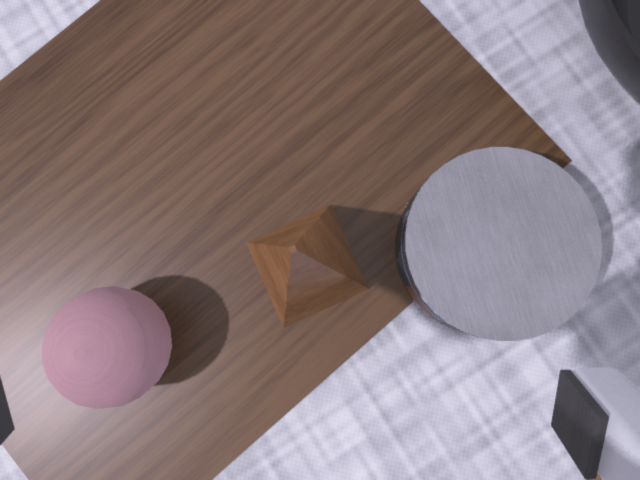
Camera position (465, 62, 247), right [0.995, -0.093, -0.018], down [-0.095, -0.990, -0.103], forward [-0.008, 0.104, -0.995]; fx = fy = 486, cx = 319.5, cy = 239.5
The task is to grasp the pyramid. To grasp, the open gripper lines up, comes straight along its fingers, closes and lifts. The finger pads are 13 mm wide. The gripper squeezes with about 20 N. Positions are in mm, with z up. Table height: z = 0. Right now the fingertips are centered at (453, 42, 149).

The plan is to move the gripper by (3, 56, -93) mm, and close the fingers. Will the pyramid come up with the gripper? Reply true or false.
false

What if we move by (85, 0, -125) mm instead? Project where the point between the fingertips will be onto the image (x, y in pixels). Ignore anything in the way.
(495, 320)

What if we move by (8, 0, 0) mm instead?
(318, 395)

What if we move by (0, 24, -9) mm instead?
(273, 276)

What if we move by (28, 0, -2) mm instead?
(421, 383)

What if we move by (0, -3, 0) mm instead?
(280, 413)

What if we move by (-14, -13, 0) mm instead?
(210, 473)

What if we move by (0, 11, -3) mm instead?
(276, 341)
